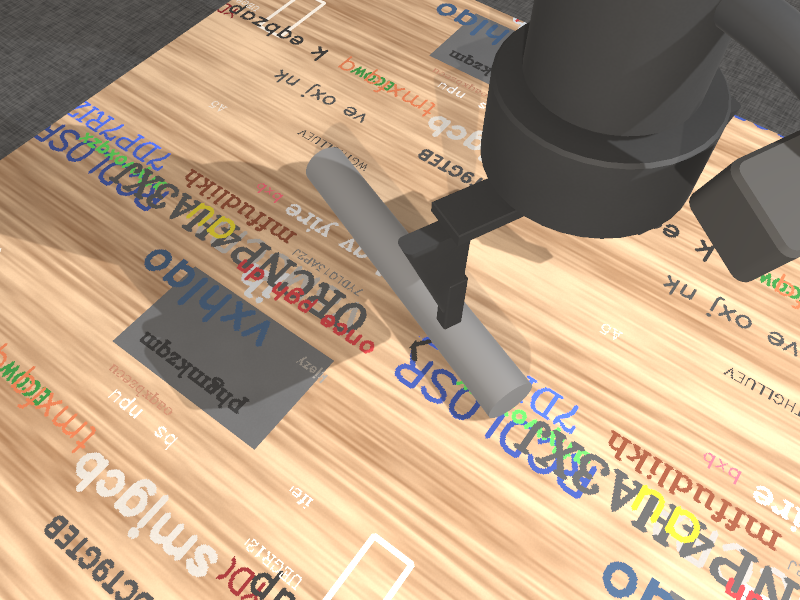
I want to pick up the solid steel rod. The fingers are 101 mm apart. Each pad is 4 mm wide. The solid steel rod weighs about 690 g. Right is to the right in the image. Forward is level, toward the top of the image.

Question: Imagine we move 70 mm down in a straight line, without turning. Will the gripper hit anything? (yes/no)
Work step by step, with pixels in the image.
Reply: Path of the gripper's tip: (549, 271) to (525, 345)
Height above the table: 46 mm to -23 mm
After 25 mm, a finger hits the solid steel rod at (450, 338).
Answer: yes
